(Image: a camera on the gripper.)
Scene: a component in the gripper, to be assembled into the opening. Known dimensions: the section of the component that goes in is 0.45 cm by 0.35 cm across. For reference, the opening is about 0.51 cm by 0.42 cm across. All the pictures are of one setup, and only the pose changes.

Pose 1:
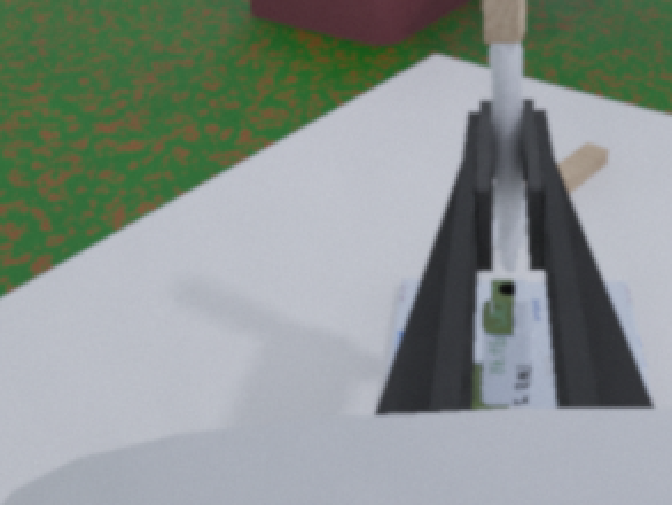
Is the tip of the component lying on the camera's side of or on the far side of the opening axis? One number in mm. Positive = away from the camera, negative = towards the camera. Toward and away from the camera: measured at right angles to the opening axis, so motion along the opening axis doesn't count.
-3.5

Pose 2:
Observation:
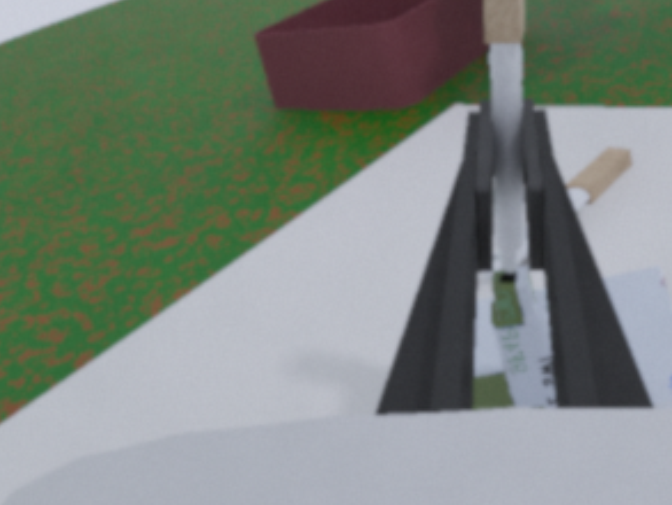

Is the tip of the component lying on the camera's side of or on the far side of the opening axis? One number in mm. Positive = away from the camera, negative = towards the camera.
1.0

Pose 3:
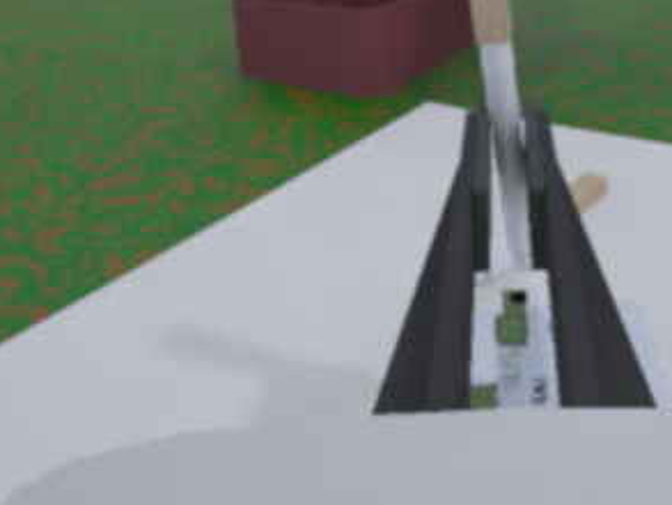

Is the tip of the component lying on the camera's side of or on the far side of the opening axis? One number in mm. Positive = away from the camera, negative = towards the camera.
-0.4

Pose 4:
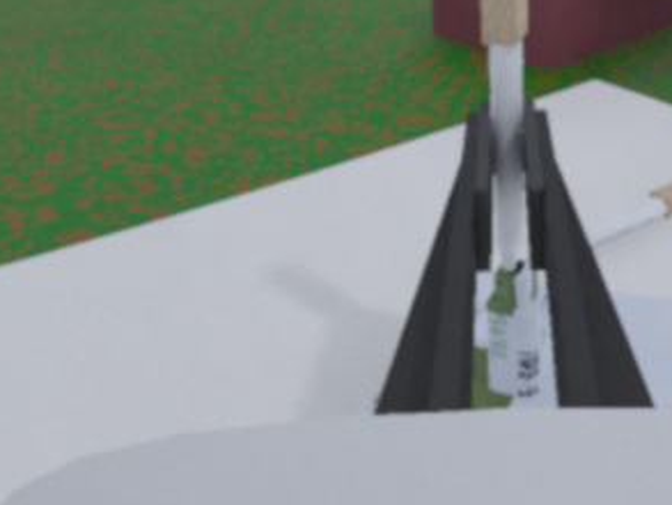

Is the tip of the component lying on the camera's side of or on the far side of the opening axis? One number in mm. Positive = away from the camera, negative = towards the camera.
-3.1

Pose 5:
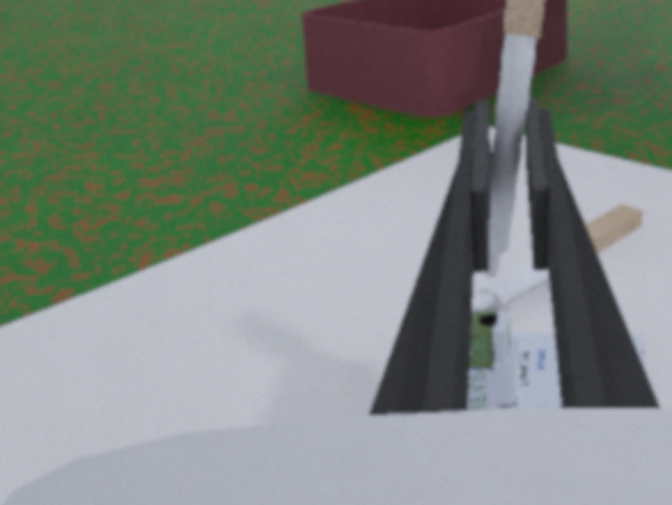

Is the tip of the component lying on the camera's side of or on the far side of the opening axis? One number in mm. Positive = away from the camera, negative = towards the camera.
2.2

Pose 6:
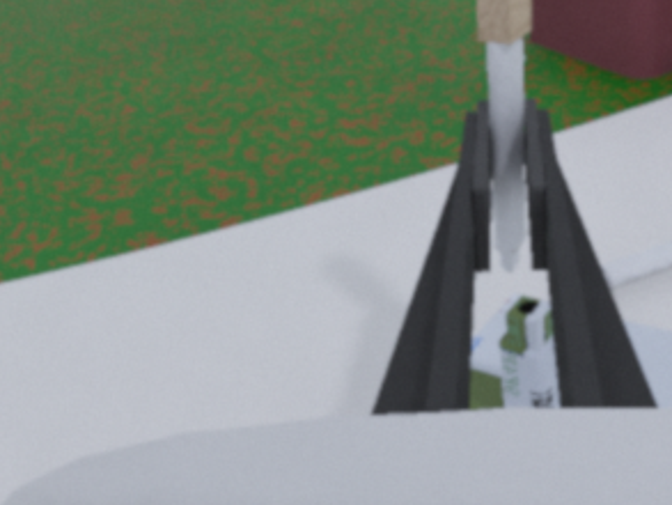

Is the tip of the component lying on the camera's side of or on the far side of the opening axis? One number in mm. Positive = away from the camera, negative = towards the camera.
4.3

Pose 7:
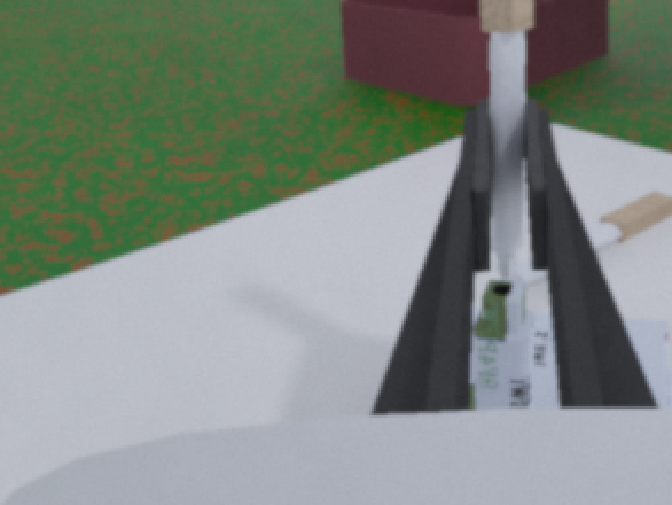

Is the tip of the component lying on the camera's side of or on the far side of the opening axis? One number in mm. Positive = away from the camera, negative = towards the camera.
3.8

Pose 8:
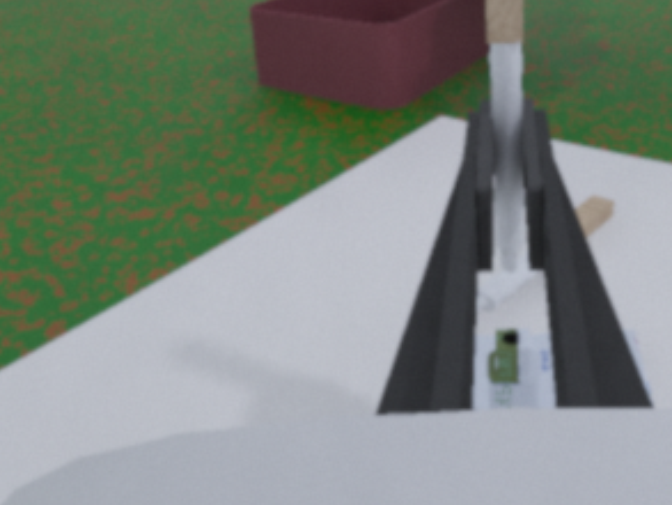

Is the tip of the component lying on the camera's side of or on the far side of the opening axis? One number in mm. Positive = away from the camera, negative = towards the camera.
0.0
